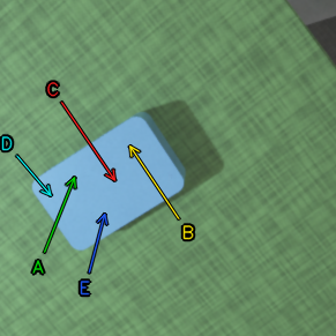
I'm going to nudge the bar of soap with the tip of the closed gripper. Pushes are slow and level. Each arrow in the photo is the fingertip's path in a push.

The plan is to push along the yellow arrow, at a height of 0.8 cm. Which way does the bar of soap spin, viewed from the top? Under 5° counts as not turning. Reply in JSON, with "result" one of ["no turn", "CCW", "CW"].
{"result": "CCW"}
